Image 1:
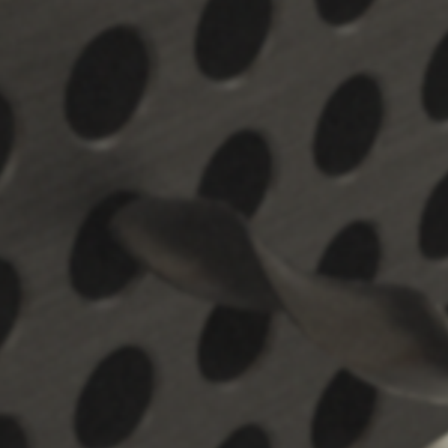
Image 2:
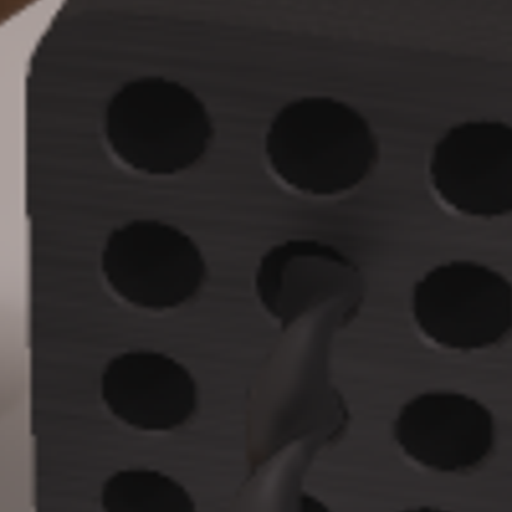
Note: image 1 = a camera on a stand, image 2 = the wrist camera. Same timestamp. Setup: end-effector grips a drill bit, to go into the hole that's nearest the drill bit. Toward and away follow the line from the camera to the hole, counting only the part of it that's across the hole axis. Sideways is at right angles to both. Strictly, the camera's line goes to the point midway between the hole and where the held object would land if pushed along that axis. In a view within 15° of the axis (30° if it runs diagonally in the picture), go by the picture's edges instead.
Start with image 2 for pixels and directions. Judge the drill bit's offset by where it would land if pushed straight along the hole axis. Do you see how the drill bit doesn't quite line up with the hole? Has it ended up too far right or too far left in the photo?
It's ended up too far right.
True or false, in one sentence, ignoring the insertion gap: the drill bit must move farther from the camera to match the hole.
True, it must move farther from the camera.
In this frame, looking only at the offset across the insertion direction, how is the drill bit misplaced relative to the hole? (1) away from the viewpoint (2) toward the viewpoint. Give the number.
2
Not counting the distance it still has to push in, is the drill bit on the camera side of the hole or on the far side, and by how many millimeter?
On the camera side, 4 mm.
